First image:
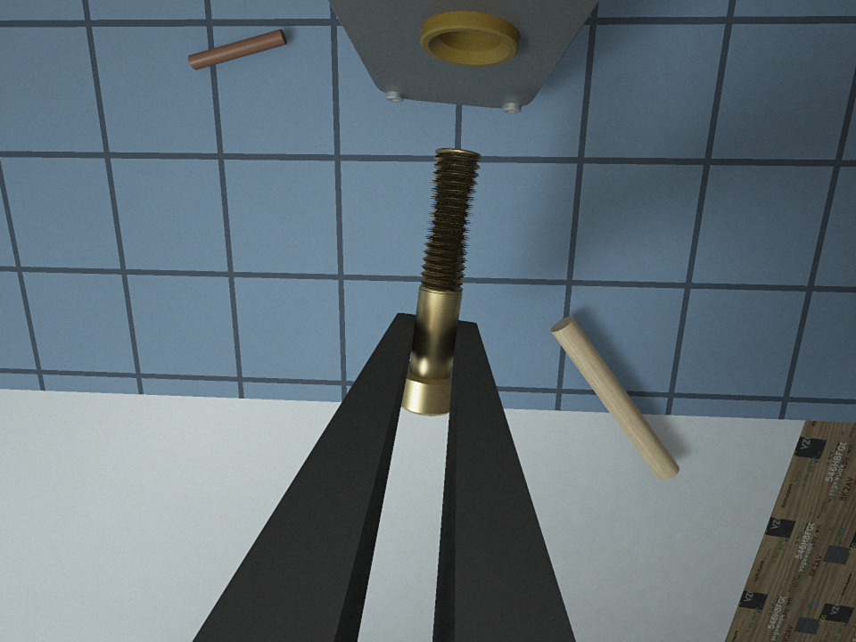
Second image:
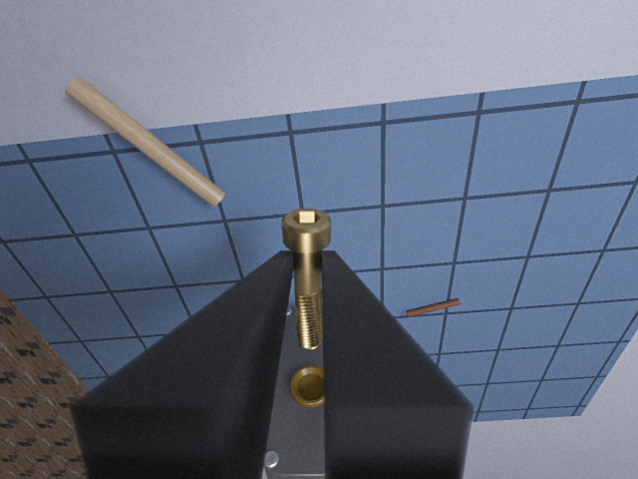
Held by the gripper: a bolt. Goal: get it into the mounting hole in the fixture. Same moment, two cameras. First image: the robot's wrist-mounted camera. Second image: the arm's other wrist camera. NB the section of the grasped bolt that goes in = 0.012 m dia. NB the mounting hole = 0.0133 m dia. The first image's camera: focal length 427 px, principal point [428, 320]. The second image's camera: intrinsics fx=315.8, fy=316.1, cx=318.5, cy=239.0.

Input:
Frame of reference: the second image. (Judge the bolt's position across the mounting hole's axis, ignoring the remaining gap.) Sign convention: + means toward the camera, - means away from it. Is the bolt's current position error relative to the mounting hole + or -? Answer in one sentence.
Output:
The error is -.
